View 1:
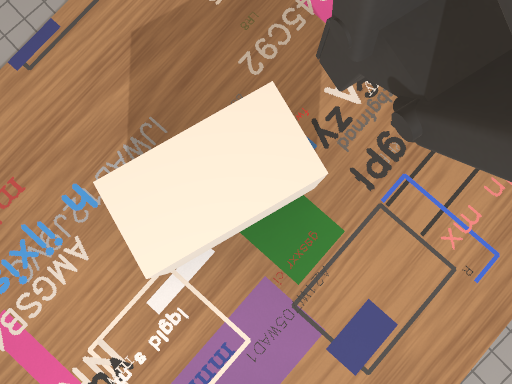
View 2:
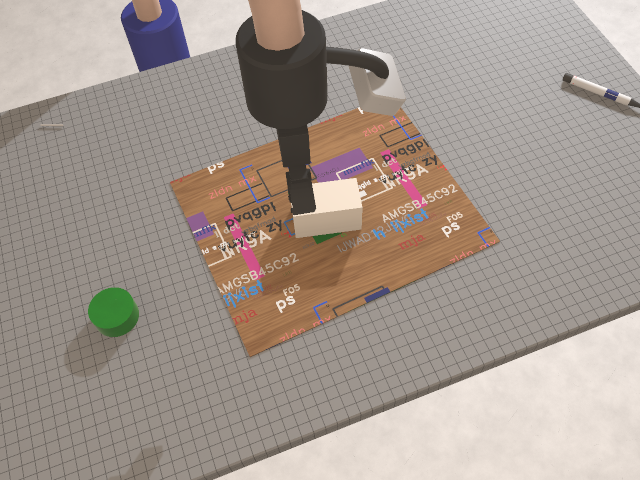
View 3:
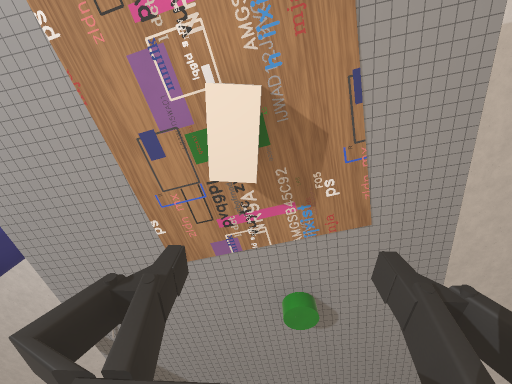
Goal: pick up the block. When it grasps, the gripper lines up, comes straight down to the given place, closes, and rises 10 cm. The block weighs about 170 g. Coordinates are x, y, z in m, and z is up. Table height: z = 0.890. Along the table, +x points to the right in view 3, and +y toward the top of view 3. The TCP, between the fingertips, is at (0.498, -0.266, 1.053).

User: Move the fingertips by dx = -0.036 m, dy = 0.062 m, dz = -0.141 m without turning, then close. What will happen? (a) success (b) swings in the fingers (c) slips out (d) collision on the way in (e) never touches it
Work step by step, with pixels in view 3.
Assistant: Open fingertips: (186, 103) and (284, 105)
Their height above the table: 0.022 m
Way in: clear.
The fingers overlap it by 0.028 m from their tips.
Width at the pads: 0.044 m
Once gripped, the pads press on it head-on.
Weight: about 170 g
Center of mass: (236, 132), 0.025 m horizontally from the middle of where it's gripped
The pads can hold that.
Answer: a
